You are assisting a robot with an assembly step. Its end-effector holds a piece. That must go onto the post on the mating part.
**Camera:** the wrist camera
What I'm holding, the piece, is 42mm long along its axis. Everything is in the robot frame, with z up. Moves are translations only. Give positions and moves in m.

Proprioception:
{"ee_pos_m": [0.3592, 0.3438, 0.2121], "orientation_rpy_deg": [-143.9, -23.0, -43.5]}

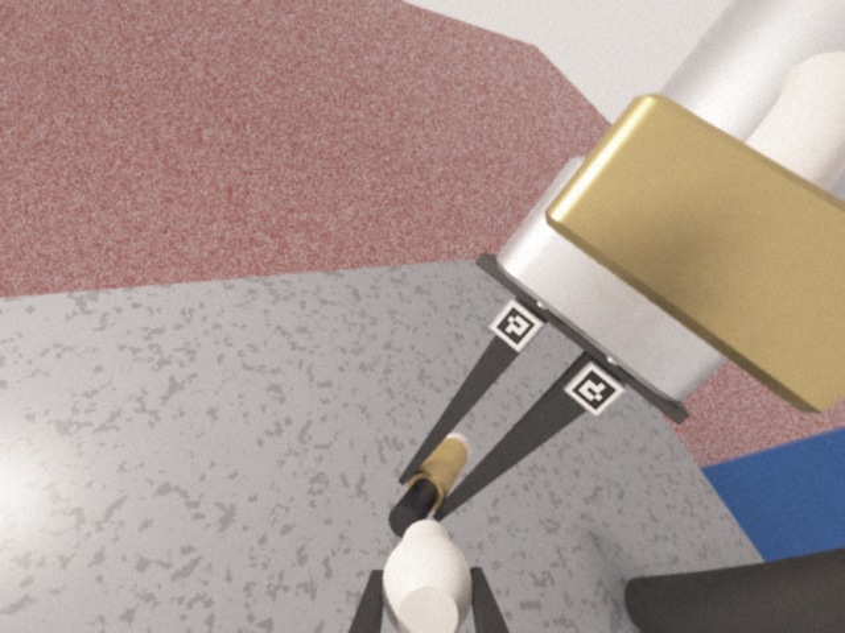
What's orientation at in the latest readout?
[-143.9, -23.0, -43.5]
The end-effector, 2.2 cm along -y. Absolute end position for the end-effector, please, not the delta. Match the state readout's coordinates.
[0.3592, 0.3218, 0.2121]
